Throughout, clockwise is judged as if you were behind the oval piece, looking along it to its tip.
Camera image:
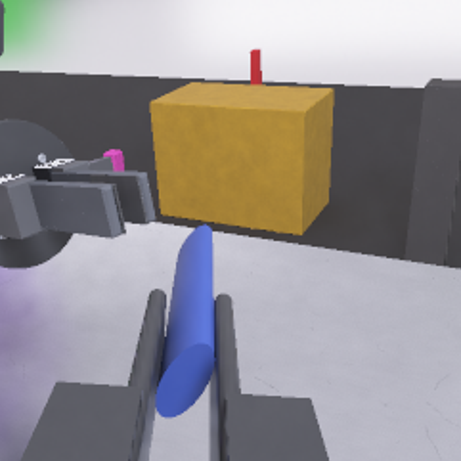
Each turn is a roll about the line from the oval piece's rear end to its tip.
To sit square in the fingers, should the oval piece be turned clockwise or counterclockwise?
counterclockwise
